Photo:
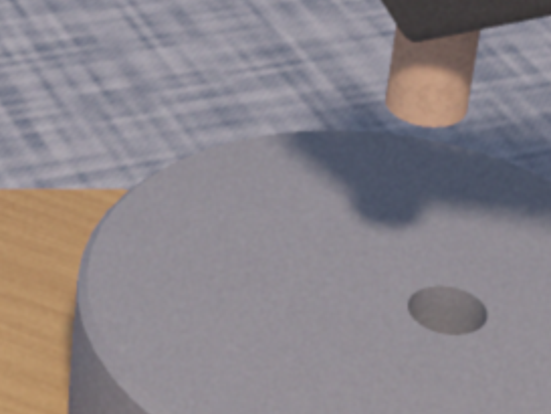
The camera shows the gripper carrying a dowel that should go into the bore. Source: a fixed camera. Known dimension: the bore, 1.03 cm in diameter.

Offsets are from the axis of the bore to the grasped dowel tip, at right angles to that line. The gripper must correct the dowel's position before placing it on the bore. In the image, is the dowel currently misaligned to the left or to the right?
To the left
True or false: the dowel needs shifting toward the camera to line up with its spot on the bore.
False
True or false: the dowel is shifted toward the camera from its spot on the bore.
True
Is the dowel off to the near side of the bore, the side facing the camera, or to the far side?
near
